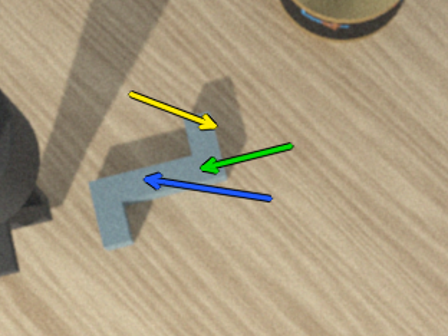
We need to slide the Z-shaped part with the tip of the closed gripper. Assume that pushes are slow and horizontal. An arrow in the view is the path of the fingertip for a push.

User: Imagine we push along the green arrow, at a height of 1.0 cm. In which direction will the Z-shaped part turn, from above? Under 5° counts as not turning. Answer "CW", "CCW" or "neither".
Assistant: neither
